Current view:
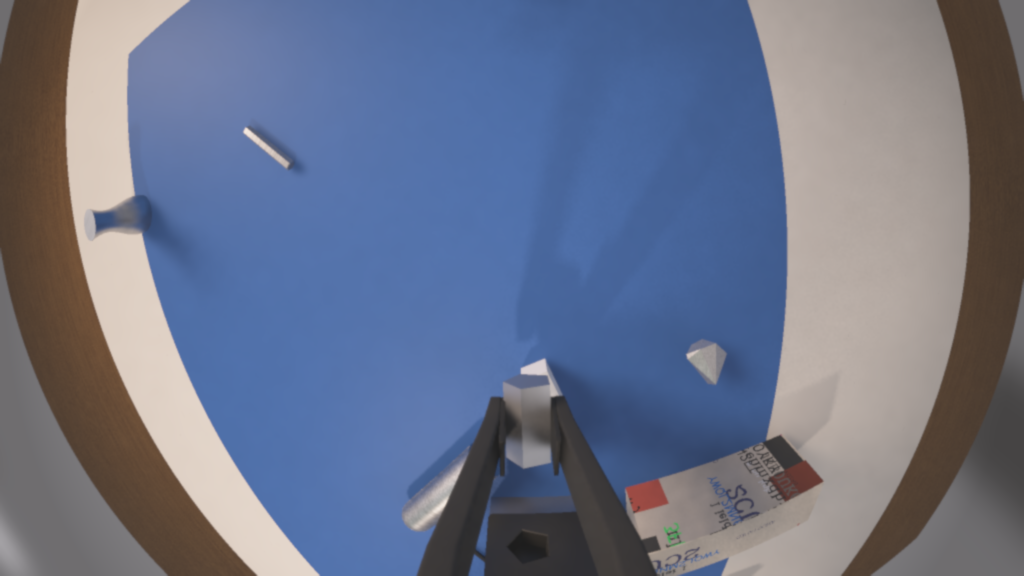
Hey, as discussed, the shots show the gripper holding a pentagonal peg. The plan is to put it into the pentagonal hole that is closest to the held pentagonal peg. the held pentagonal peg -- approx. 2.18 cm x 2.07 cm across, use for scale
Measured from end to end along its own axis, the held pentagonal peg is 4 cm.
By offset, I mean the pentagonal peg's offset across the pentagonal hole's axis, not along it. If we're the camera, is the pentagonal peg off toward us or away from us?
away from us
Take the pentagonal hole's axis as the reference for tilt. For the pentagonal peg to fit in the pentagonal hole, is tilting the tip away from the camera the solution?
Yes
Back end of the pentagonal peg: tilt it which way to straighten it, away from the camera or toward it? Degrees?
Toward the camera, 12°
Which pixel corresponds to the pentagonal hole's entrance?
[529, 545]
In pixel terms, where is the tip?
[530, 456]
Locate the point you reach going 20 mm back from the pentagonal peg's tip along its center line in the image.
[529, 419]
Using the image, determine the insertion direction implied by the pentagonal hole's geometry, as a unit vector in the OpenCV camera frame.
[0.01, 0.96, 0.28]
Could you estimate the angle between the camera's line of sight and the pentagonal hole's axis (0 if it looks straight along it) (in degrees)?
34
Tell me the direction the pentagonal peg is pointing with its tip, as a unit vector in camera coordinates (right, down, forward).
[0.04, 1.00, 0.07]
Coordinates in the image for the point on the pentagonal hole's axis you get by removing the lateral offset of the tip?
[532, 470]
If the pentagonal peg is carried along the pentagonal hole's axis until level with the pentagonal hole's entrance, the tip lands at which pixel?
[528, 532]
